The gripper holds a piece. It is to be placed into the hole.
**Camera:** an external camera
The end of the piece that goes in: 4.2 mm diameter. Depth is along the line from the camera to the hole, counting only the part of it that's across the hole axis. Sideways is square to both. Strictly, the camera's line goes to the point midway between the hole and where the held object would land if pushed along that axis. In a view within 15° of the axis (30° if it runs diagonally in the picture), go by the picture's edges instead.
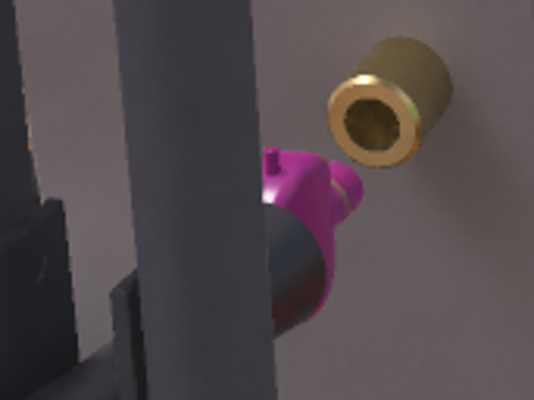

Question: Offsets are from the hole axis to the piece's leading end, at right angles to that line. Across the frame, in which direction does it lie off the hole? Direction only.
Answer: right
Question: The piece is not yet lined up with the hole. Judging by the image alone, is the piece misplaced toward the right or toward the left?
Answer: Toward the right
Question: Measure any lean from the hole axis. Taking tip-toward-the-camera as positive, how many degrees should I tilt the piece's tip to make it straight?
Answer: 3 degrees
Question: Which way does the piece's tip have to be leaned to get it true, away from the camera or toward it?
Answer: Toward
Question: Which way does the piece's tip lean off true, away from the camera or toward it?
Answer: Away
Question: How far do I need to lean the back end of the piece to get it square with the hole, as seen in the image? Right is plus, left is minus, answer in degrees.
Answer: 3°
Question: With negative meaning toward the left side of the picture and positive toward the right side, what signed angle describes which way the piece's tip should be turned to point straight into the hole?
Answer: -3°
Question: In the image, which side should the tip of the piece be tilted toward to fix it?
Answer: Left
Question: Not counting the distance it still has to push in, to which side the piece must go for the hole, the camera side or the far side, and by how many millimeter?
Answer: To the far side, 1 mm.
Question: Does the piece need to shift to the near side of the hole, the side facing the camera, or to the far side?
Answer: far
